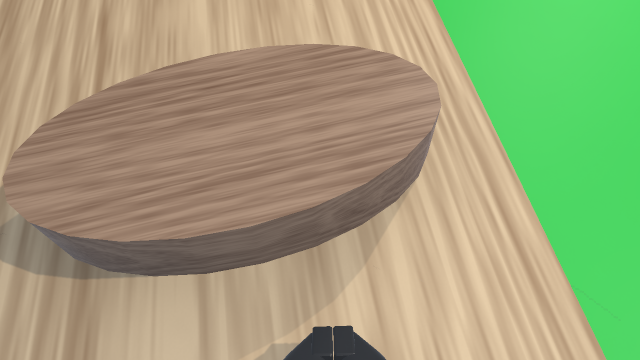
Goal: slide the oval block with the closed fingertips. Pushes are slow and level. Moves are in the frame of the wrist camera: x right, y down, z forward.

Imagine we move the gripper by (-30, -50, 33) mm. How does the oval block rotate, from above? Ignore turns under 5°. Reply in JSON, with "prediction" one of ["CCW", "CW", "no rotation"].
{"prediction": "no rotation"}
